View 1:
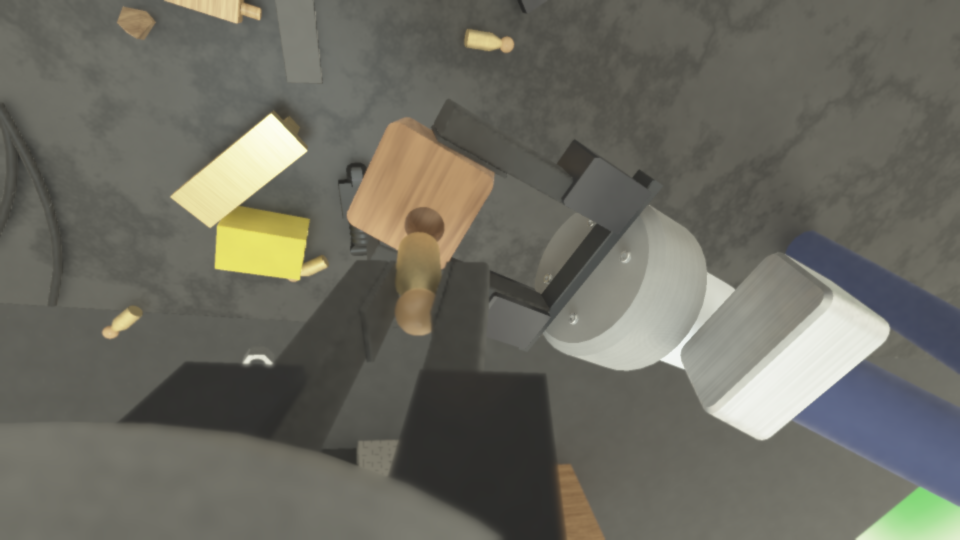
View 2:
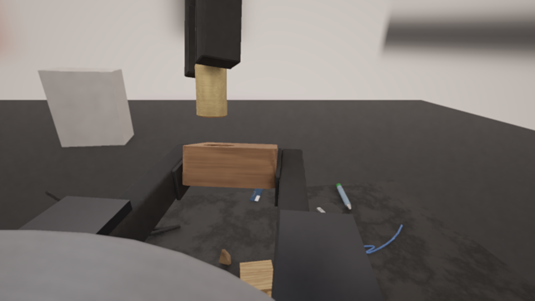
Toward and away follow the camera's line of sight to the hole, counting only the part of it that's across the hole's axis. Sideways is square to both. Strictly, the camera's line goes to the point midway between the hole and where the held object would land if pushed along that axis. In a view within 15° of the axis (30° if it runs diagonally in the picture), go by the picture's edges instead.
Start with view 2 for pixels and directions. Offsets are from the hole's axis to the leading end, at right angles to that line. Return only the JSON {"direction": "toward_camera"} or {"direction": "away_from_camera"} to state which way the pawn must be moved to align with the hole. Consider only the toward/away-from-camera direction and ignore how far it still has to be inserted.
{"direction": "away_from_camera"}

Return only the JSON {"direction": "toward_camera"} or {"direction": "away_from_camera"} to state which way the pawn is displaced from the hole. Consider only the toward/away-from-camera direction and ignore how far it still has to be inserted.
{"direction": "toward_camera"}

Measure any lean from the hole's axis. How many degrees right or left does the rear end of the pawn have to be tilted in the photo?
2° right.

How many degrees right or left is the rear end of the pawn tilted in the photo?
2° left.

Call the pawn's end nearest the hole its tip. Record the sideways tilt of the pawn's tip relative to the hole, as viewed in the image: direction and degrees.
Right, 2°

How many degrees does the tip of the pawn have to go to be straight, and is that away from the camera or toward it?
11°, toward the camera

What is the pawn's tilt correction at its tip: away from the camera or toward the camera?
The tip needs 11° toward the camera.

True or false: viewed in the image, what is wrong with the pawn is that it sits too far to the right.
False

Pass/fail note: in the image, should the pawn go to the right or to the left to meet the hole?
To the right

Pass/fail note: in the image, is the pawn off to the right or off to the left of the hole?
Off to the left
